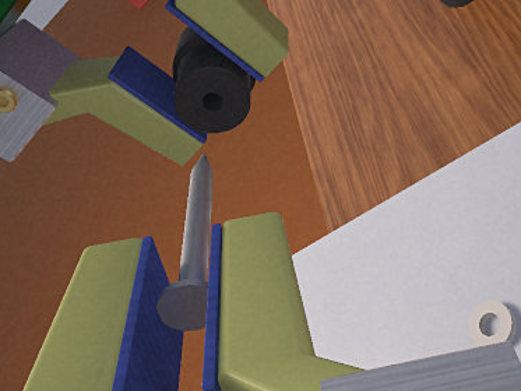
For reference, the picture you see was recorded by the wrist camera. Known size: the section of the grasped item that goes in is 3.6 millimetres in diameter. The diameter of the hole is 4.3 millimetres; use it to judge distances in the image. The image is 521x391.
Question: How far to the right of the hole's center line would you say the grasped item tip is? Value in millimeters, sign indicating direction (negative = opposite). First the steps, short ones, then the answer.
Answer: Tip at (204, 155), hole at (212, 101)
Gap along the axis ≈ 23.9 mm
Pushed straight in, it lands at (209, 91)
Its miss has a component of 3.5 px left
Scale that way ≈ 4.98 px/mm
Offset = 3.5 / 4.98 = 0.7 mm
=> -0.7
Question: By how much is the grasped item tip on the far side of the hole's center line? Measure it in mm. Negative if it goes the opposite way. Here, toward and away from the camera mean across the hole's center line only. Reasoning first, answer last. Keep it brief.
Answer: Tip at (204, 155), hole at (212, 101)
Gap along the axis ≈ 23.9 mm
Pushed straight in, it lands at (209, 91)
Its miss has a component of 10.2 px to the near side
Scale that way ≈ 4.29 px/mm
Offset = 10.2 / 4.29 = 2.4 mm
=> -2.4
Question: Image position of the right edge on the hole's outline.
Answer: (223, 102)
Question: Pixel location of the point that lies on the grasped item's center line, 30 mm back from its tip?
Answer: (192, 283)
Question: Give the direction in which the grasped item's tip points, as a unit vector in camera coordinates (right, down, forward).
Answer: [-0.15, -0.51, 0.85]
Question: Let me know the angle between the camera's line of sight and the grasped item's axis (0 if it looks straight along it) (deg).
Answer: 33°
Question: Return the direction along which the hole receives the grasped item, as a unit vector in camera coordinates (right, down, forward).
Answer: [-0.15, -0.51, 0.85]
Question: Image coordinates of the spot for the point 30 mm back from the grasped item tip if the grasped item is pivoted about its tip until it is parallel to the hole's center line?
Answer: (192, 283)
